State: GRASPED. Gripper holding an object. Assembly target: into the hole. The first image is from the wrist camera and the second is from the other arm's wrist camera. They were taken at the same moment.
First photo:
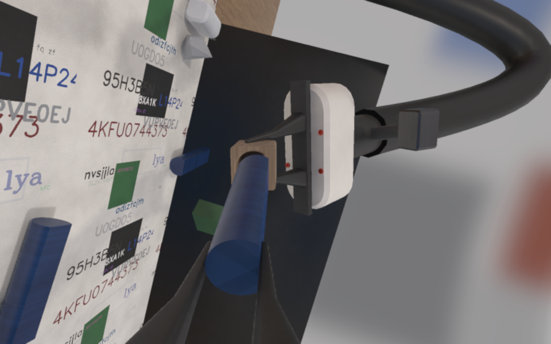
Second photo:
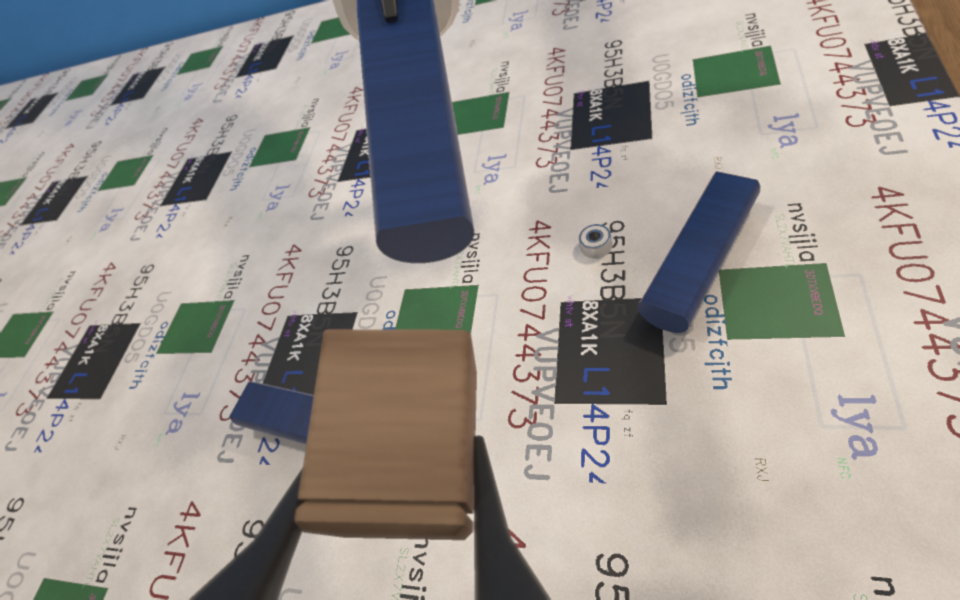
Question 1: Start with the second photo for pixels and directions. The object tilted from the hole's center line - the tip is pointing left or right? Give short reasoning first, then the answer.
Tip at (425,238)
50 mm back along its center line: (406,91)
If it were straight, that would be at (437,89)
The difference has a component of 30.1 px left
At about 3.52 px/mm, that's 30.1 / 3.52 = 8.6 mm
Its tail end leans asin(8.6 / 50) = 10° that way, so its tip points right
Answer: Right
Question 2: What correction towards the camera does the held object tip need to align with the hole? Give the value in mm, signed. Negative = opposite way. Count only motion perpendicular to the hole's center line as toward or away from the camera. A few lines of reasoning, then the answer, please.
The second photo: tip at (425,238), hole at (407,355)
The first photo: tip at (256,173), hole at (253,168)
Let g be the gap along the axis, d the offset away from the second photo's camera, and s the offset to the right in the second photo
s ≈ 2.2 mm
In the second photo it looks 28.9 mm out along the axis: 0.94 g - 0.33 d = 28.9
In the first photo it looks 3.3 mm across the axis (right is positive): -0.83 d - 0.56 s = 3.3
Solving: g = 28.8 mm, d = -5.5 mm
Answer: -5.5
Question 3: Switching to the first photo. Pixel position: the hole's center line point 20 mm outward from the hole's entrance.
(250,175)
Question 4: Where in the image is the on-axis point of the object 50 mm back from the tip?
(249,215)
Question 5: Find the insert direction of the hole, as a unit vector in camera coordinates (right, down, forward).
[0.02, -0.22, 0.98]
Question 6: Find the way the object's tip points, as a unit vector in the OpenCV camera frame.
[0.02, -0.38, 0.92]
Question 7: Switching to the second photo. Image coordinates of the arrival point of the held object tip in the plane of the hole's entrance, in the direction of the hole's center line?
(417,347)
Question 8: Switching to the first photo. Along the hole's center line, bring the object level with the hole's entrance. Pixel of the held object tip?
(260,164)
